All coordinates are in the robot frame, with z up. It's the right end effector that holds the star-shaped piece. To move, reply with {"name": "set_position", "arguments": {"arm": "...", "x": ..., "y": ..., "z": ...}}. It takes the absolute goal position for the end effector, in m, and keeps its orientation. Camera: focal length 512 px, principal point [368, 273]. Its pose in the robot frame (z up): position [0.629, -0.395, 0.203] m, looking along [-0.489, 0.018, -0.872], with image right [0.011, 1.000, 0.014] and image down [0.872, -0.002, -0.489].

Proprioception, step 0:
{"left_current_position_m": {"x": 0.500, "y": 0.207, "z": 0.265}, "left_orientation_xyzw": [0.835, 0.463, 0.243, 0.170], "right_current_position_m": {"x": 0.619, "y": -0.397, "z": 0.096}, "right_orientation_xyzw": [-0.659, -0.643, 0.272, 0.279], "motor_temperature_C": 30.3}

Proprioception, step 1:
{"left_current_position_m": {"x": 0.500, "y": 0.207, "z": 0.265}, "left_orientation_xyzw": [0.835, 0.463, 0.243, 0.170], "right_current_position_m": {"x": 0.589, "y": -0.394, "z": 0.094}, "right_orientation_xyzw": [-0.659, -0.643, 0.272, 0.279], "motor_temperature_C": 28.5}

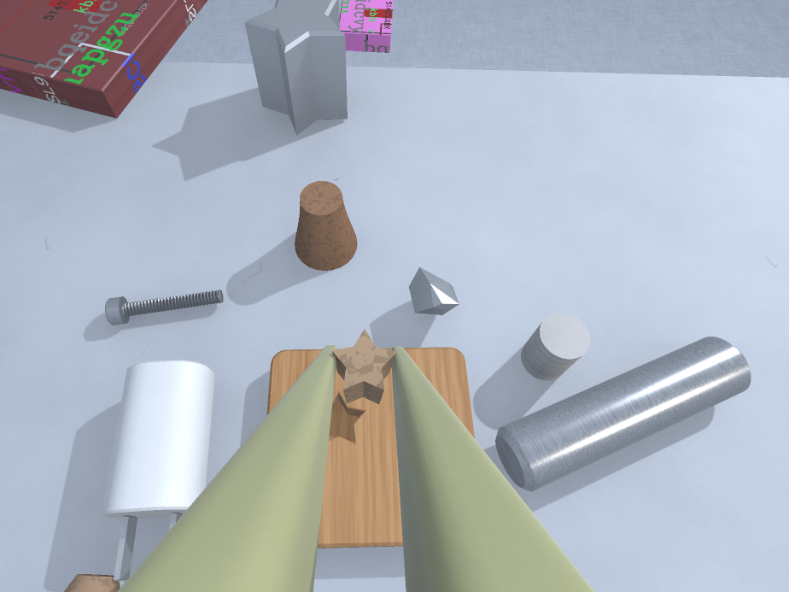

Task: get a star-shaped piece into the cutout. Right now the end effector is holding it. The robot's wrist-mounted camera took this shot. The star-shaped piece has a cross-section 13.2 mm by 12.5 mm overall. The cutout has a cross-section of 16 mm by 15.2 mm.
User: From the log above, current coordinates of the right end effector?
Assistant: {"x": 0.589, "y": -0.394, "z": 0.094}

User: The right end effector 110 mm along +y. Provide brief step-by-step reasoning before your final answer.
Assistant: Now at {"x": 0.589, "y": -0.394, "z": 0.094}
Move by {"x": 0.000, "y": 0.110, "z": 0.000}
x: 0.589 + 0.000 = 0.589
y: -0.394 + 0.110 = -0.284
z: 0.094 + 0.000 = 0.094
=> {"name": "set_position", "arguments": {"arm": "right", "x": 0.589, "y": -0.284, "z": 0.094}}

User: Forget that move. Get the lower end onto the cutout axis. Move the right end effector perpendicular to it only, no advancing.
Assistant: {"name": "set_position", "arguments": {"arm": "right", "x": 0.591, "y": -0.401, "z": 0.094}}
